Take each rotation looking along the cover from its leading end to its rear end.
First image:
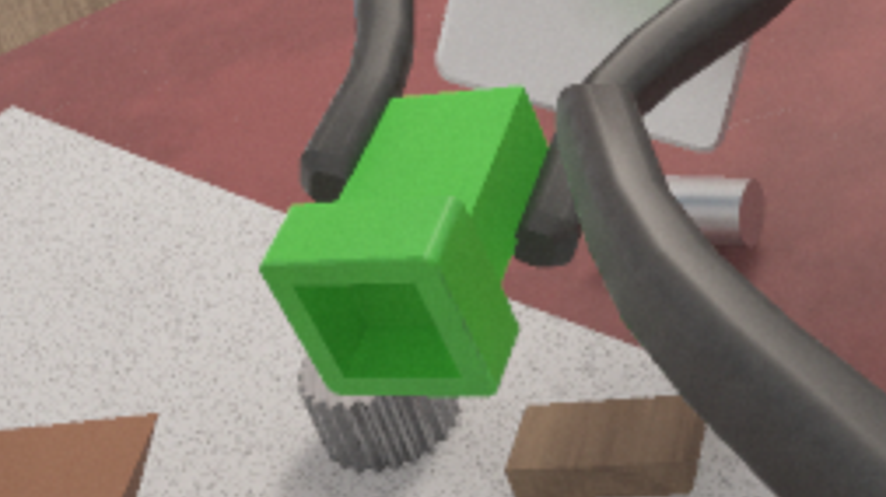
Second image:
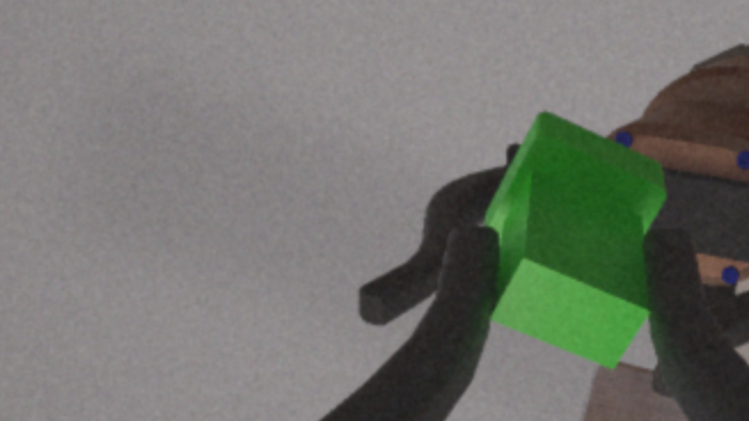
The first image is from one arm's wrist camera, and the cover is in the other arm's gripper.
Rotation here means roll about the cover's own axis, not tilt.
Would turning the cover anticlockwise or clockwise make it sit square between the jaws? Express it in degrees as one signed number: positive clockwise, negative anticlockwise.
25
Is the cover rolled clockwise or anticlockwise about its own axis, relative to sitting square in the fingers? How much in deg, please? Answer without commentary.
25 degrees anticlockwise
